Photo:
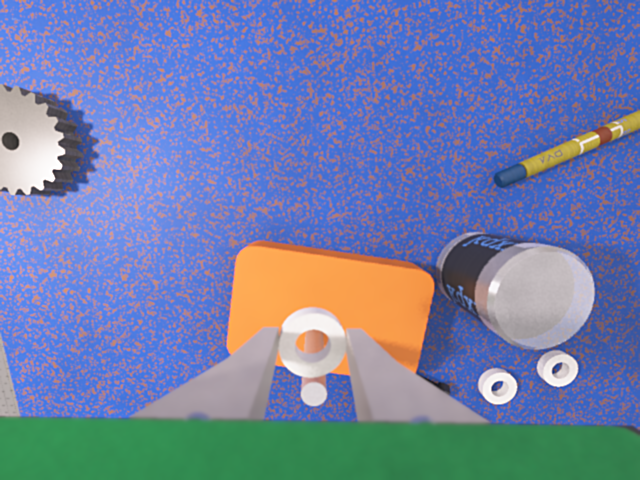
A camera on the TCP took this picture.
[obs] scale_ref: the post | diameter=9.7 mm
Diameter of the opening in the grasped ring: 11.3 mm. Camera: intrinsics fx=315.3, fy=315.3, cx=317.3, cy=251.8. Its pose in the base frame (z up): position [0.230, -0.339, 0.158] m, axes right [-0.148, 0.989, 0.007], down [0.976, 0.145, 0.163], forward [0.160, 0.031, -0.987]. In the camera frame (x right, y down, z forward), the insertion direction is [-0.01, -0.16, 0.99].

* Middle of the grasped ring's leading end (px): (311, 337)
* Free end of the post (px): (313, 394)
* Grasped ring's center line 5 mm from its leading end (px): (312, 344)
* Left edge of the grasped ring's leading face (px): (279, 338)
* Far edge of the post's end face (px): (313, 405)
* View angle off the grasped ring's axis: 26°
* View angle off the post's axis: 34°
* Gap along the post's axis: 10.7 mm
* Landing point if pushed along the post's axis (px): (311, 325)
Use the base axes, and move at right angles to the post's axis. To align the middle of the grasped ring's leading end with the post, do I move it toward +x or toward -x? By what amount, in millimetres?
+x, 27.1 mm
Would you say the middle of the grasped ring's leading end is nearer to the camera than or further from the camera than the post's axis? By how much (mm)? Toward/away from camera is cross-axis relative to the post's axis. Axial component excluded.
Nearer, 27.4 mm
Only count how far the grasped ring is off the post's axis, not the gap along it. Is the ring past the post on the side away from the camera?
No
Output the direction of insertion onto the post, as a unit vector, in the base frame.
[0.00, 0.00, -1.00]
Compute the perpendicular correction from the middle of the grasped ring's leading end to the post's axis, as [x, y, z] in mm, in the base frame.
[27.1, 4.7, 0.0]
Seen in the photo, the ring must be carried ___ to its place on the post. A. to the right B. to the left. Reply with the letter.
A
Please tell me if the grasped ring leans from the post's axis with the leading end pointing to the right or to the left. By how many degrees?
Left, 5°
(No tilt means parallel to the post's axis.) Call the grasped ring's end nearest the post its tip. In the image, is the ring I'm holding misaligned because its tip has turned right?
No
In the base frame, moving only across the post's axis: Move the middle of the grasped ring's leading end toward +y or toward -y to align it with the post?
+y
